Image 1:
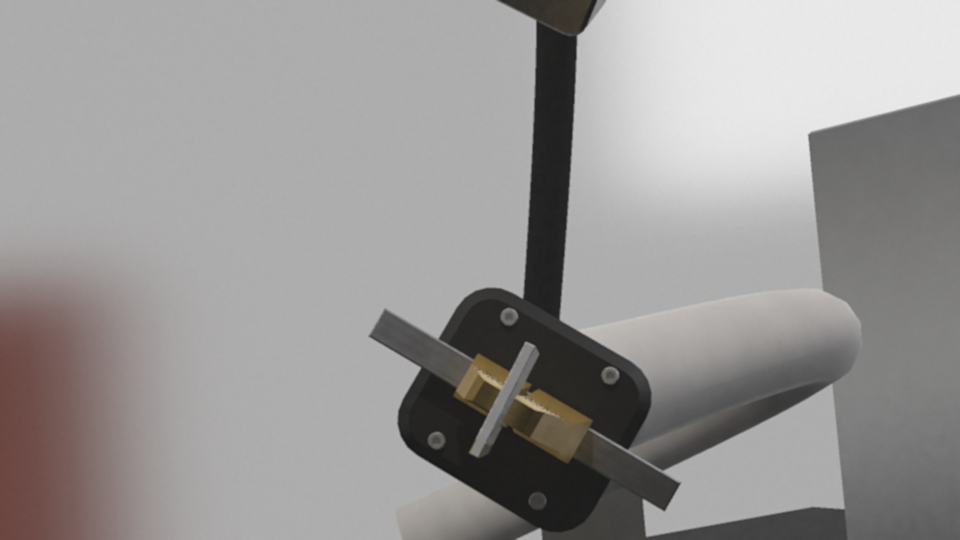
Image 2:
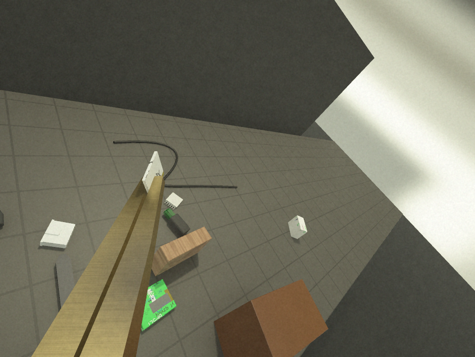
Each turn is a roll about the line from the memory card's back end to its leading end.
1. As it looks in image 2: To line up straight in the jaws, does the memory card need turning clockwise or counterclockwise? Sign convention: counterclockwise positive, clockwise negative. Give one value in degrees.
3
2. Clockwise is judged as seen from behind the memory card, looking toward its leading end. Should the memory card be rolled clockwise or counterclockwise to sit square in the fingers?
counterclockwise
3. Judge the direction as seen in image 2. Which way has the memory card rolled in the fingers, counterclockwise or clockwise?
clockwise
